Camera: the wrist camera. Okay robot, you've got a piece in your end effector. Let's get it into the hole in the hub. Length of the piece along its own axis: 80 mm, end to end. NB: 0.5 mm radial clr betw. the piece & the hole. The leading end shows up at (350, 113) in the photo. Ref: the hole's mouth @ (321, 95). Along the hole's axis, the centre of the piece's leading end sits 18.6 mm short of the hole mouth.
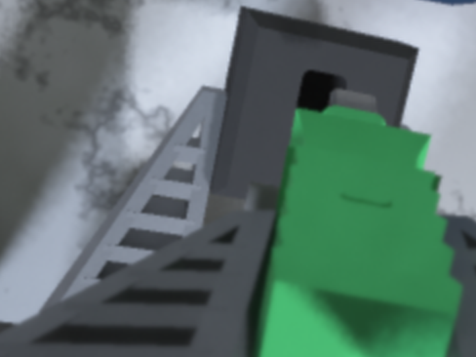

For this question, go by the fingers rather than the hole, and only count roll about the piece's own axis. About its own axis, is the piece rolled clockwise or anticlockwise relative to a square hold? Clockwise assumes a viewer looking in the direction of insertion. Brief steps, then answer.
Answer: Across its leading end, its midline runs from (328, 108) to (372, 117)
Square in the fingers, that would run from (327, 112) to (373, 113)
So it's rolled about 10° clockwise
Answer: Clockwise

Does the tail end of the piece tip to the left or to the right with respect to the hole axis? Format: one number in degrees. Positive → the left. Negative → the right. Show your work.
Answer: Leading end at (350, 113)
50 mm back along its center line: (346, 242)
If it were straight, that would be at (446, 193)
The difference has a component of 95.6 px to the left
At about 8.39 px/mm, that's 95.6 / 8.39 = 11.4 mm
Its tail end leans asin(11.4 / 50) = 13° that way, so its leading end points to the right
Answer: 13

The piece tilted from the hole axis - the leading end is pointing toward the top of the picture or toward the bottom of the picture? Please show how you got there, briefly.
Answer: Leading end at (350, 113)
50 mm back along its center line: (346, 242)
If it were straight, that would be at (446, 193)
The difference has a component of 46.0 px toward the bottom of the picture
At about 8.27 px/mm, that's 46.0 / 8.27 = 5.6 mm
Its tail end leans asin(5.6 / 50) = 6° that way, so its leading end points toward the top of the picture
Answer: Up

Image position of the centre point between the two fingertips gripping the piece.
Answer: (350, 233)

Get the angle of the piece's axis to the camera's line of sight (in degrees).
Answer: 17°

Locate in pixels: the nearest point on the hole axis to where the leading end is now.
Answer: (342, 113)

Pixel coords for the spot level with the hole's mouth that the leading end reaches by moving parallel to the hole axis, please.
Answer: (329, 95)
